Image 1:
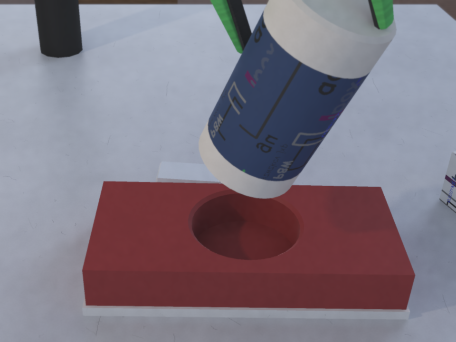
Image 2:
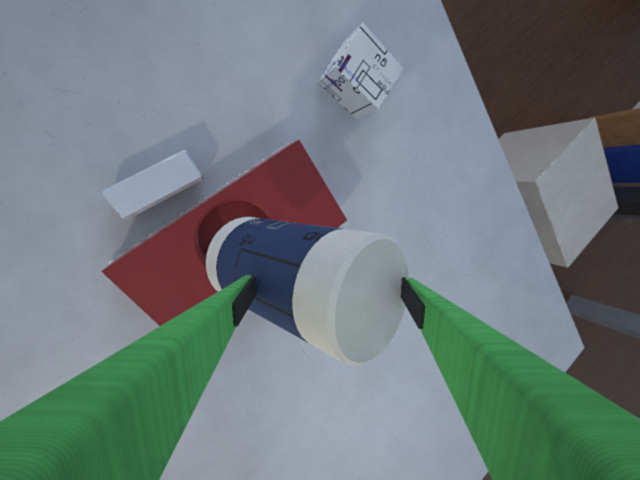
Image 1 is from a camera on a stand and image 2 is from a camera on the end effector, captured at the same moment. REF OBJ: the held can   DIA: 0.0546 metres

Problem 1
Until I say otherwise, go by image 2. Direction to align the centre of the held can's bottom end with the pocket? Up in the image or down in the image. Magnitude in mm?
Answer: up, 4.4 mm

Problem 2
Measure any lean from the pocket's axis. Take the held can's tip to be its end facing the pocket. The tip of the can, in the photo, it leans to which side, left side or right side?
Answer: left

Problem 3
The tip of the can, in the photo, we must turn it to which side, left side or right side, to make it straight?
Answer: right

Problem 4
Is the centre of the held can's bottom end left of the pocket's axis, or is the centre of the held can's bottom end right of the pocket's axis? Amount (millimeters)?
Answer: left, 0.4 mm
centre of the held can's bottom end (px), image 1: (245, 160)
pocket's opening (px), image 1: (246, 221)
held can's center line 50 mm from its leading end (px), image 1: (287, 90)
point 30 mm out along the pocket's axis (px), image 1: (249, 177)
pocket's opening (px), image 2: (239, 240)
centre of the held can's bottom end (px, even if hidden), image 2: (246, 258)
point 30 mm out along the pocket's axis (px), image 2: (243, 247)
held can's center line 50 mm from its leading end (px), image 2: (294, 273)
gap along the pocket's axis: 43.2 mm
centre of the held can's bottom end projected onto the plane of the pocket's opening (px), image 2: (239, 245)
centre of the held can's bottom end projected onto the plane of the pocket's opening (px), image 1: (241, 225)
